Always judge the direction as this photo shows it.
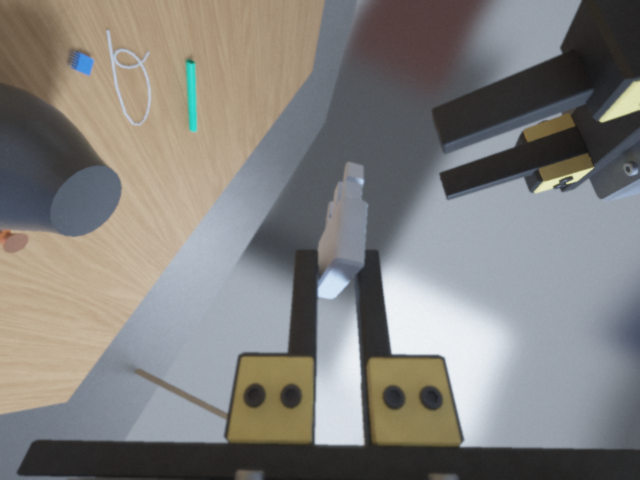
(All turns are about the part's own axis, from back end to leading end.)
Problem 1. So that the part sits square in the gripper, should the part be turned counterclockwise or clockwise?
Counterclockwise
